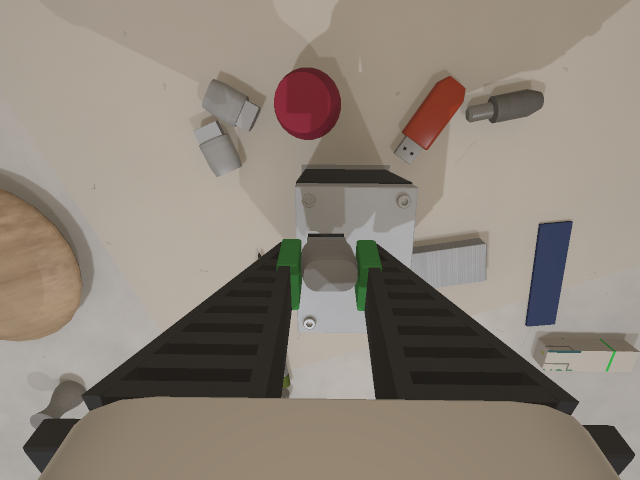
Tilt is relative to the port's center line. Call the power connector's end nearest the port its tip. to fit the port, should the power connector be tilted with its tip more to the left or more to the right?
right
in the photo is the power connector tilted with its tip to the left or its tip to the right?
left
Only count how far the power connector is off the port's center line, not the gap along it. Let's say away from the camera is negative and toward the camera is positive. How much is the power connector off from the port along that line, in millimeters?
+1.1 mm
